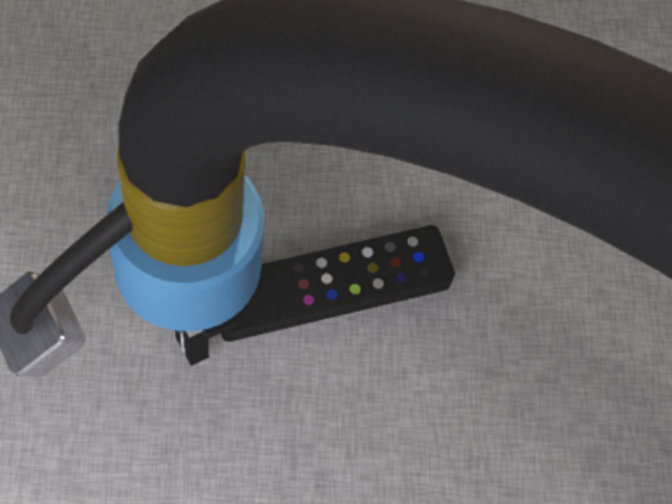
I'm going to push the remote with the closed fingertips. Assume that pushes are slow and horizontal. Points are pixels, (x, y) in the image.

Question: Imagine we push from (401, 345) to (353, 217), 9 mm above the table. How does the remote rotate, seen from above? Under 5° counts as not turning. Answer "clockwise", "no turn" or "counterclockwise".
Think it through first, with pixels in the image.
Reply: In the image, it goes mostly up.
The center of mass is at (331, 282).
The push's line passes right of the center of mass.
Pushing up, right of the center of mass, turns it counterclockwise.
Answer: counterclockwise
